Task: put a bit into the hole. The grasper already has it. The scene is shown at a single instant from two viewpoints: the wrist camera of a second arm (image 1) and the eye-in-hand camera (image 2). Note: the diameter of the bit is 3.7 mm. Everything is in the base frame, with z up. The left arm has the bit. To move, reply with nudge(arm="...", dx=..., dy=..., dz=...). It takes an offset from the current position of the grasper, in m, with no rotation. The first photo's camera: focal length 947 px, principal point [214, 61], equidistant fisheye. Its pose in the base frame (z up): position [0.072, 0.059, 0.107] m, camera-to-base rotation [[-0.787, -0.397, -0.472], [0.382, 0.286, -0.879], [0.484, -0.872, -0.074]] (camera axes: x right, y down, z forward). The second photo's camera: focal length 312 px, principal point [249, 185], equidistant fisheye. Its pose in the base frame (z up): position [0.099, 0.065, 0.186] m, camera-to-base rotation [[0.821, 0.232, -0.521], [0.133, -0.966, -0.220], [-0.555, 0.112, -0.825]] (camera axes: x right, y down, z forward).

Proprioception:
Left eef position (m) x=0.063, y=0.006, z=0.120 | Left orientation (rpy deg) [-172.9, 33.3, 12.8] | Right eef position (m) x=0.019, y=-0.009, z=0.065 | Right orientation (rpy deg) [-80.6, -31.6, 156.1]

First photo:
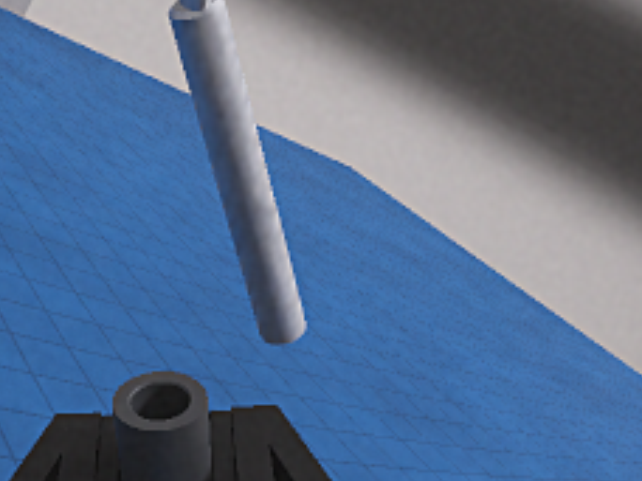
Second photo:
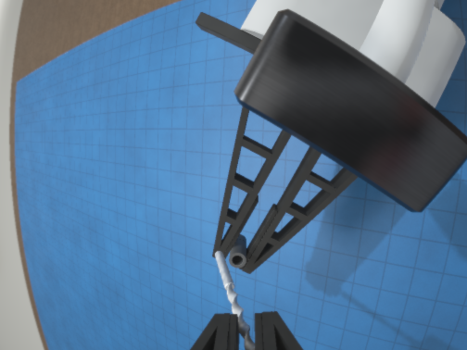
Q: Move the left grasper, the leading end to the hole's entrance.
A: nudge(arm="left", dx=0.002, dy=-0.006, dz=-0.012)
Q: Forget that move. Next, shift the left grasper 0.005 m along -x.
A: nudge(arm="left", dx=-0.005, dy=0.000, dz=0.000)
